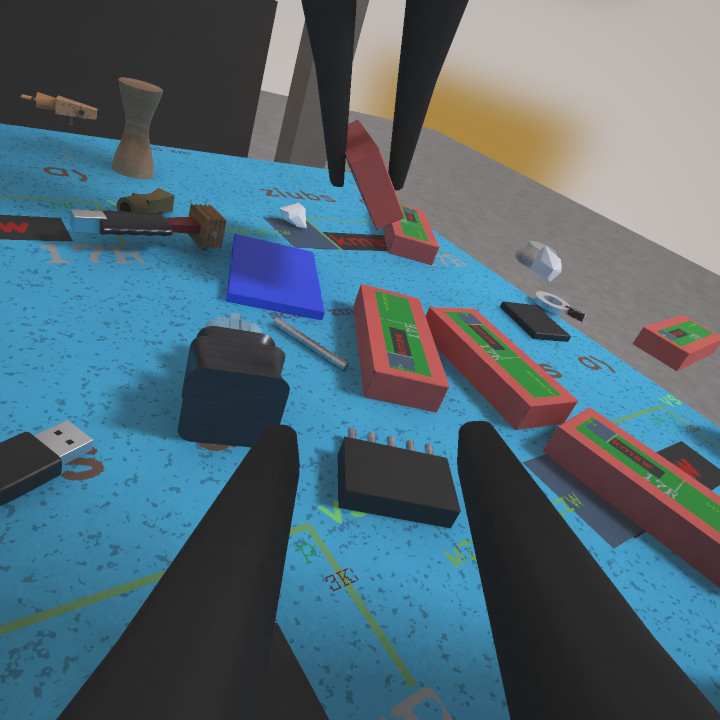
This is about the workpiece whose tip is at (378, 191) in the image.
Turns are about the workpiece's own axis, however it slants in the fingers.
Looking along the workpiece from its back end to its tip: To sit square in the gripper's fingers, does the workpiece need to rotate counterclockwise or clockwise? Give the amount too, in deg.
Counterclockwise, 27 degrees
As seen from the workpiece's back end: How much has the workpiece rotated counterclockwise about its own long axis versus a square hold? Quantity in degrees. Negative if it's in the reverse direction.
-27
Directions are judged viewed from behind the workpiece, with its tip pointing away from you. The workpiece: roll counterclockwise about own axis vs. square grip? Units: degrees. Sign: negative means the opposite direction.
-27
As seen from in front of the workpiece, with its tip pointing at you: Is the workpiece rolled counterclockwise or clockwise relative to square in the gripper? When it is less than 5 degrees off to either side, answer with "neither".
Counterclockwise
